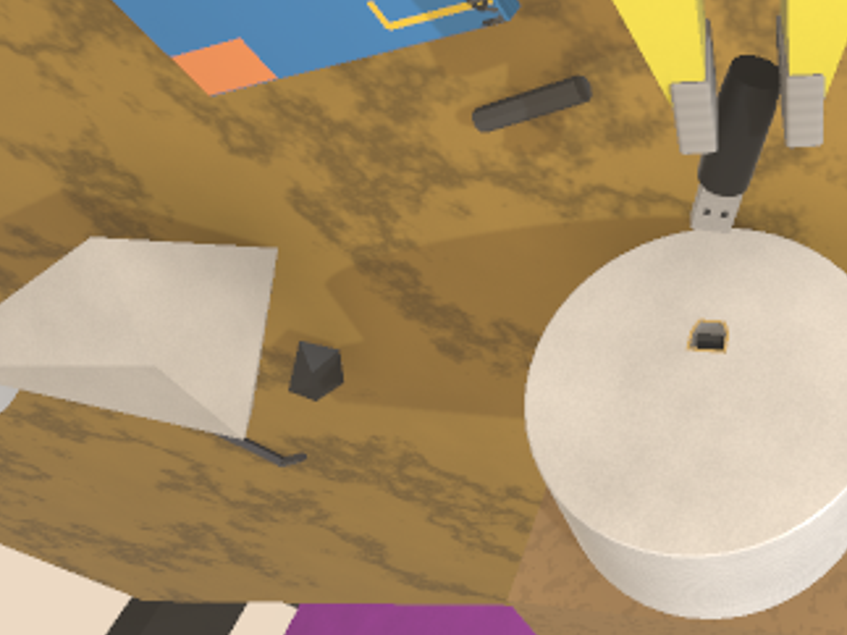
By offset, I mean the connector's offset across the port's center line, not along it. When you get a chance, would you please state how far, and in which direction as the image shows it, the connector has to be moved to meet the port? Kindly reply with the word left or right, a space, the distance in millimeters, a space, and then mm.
left 3.8 mm
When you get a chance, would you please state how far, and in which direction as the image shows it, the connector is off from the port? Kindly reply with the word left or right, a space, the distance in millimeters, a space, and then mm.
right 3.8 mm
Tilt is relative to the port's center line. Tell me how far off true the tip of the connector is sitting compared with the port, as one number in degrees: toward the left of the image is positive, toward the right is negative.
16.9°
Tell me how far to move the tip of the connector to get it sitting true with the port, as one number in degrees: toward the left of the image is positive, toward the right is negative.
-16.9°
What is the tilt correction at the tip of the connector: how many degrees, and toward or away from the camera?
3.2° toward the camera
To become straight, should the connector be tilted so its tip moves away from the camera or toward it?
It should be tilted so its tip moves toward the camera.
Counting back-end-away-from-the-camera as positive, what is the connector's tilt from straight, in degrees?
-3.2 degrees
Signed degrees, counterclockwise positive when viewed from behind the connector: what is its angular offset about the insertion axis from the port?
+10.2
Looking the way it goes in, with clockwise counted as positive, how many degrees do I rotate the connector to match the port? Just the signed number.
+10.2
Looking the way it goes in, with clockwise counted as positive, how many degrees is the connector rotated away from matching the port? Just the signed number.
-10.2
